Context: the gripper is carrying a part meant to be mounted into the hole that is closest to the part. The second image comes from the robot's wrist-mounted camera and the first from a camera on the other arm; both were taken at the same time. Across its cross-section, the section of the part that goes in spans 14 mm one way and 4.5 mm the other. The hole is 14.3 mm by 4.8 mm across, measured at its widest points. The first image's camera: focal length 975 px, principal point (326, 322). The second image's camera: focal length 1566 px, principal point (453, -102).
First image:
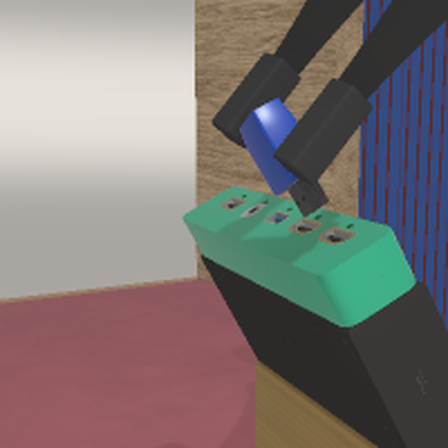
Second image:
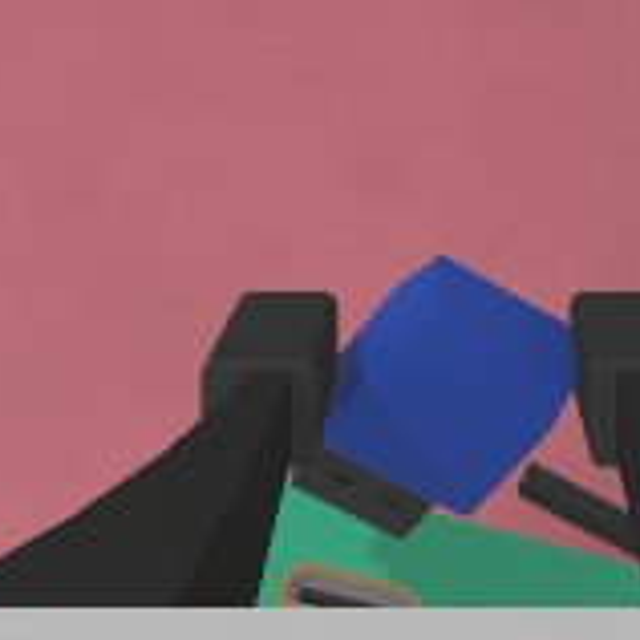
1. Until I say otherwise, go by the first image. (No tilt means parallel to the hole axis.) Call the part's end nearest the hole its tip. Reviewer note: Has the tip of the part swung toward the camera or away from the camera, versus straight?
The tip has swung 18° toward the camera.

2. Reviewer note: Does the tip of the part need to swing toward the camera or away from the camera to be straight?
The tip needs to swing 18° away from the camera.

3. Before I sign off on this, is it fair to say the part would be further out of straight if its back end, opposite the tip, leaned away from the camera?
Yes

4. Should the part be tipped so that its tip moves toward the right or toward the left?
Its tip should move toward the left.

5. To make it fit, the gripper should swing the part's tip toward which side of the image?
Left

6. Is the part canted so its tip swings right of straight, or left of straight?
Right

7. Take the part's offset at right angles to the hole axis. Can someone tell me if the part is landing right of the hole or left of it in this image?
It's landing left of it.

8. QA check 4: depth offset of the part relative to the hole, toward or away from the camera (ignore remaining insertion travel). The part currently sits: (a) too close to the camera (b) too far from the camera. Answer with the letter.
a

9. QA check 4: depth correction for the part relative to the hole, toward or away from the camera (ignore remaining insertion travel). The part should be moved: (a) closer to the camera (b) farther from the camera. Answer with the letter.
b
